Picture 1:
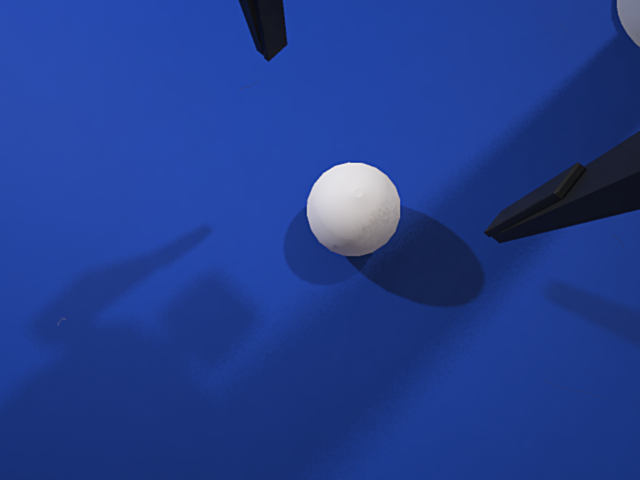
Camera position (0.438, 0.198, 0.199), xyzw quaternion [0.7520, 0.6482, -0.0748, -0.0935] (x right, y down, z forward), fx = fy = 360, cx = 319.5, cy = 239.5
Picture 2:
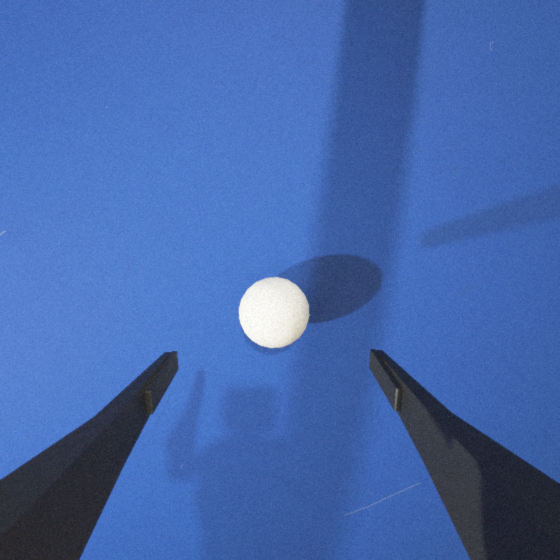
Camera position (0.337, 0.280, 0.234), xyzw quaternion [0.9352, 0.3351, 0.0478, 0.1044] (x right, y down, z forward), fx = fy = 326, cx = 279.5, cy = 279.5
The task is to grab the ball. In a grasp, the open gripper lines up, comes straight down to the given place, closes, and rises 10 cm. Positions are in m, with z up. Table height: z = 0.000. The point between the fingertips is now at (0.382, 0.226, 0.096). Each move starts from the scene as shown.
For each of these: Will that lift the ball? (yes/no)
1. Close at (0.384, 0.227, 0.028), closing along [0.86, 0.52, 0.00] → yes
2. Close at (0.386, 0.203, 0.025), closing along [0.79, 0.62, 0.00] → no
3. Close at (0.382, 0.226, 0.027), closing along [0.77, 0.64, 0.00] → yes
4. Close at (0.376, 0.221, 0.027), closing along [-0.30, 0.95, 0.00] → yes
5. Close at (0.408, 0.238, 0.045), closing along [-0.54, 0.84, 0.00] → no
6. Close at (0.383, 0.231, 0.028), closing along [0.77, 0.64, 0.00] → yes
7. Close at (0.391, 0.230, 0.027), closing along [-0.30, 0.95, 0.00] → yes
